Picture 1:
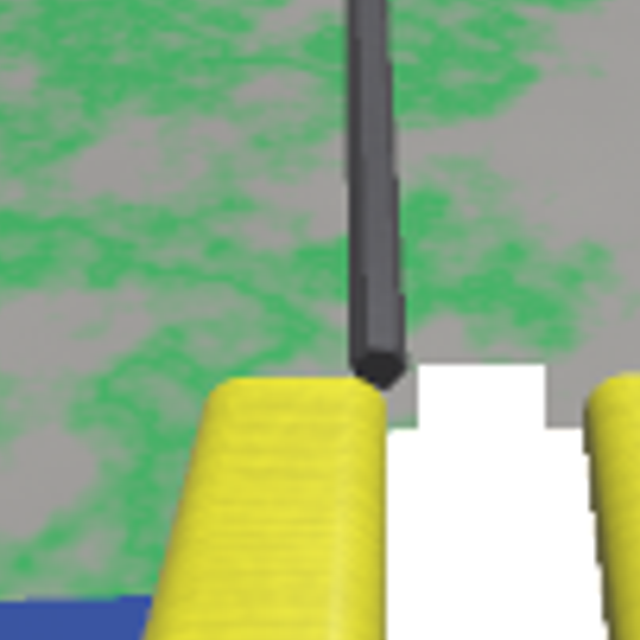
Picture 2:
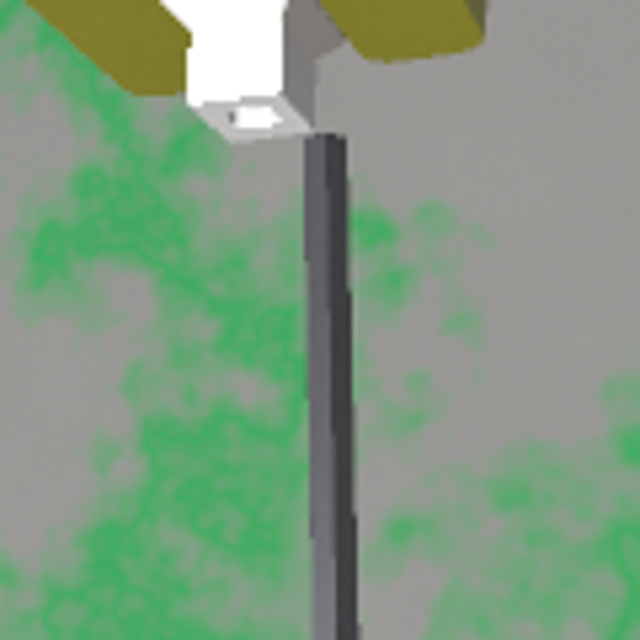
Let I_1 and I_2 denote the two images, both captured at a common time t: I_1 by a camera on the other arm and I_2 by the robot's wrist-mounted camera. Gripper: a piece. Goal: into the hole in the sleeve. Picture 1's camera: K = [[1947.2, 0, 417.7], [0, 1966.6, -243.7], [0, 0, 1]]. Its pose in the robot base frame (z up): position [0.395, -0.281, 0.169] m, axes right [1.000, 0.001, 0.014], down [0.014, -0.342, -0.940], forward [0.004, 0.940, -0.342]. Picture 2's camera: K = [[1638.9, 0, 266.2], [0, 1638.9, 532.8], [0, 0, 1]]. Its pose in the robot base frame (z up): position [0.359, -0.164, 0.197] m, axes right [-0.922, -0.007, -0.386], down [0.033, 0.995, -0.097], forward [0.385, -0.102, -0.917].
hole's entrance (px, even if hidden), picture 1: [479, 416]
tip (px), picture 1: [378, 370]
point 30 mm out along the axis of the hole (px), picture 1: [464, 87]
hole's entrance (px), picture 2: [253, 118]
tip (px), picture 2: [324, 140]
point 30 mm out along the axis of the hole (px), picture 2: [241, 592]
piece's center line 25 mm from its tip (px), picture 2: [333, 545]
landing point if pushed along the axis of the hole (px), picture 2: [325, 102]
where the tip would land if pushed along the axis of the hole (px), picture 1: [378, 403]
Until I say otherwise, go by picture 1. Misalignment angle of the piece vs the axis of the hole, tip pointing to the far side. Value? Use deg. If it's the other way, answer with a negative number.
0
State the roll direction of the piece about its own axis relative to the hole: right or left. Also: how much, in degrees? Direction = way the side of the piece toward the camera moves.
Can't tell exactly from this view: somewhere between 46° left and 15° left. A closer look or another angle would help.
